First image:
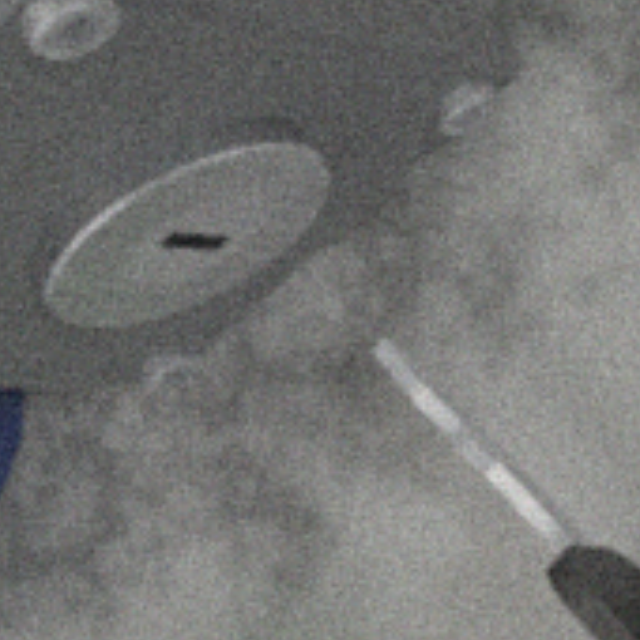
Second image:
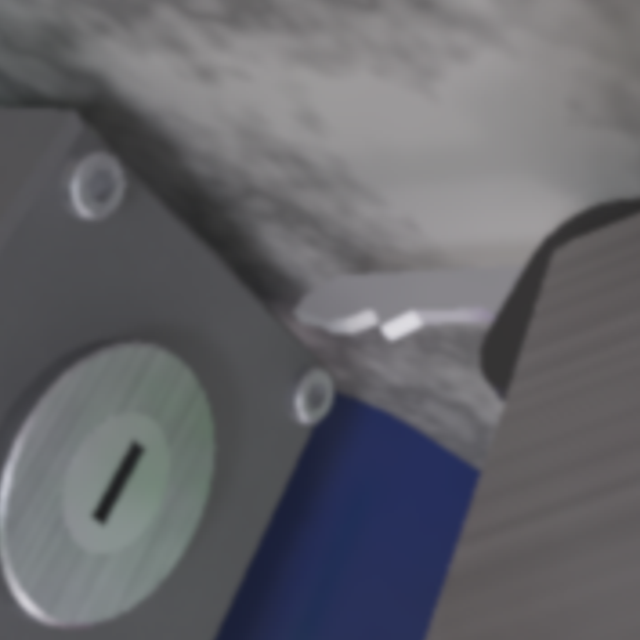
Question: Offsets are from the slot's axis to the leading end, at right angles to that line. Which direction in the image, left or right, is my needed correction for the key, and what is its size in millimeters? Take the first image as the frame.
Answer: Left, 10.2 mm
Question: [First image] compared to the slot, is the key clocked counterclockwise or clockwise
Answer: clockwise
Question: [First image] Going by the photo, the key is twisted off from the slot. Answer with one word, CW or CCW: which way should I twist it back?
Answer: CCW
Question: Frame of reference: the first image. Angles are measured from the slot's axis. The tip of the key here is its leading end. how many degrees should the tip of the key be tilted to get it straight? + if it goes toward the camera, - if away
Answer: +6°
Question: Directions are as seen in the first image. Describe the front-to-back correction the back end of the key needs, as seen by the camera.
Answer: Leaning away from the camera
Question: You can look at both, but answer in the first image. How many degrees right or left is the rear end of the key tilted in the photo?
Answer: 10° right.
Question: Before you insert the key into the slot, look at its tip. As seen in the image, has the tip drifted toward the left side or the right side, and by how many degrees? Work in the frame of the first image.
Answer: The left side, 10 degrees
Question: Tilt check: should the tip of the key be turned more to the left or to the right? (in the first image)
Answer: right
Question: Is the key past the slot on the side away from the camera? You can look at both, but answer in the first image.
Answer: Yes
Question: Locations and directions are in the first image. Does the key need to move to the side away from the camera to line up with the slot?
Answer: No
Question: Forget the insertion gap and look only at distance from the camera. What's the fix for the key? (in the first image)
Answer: Move it toward the camera.
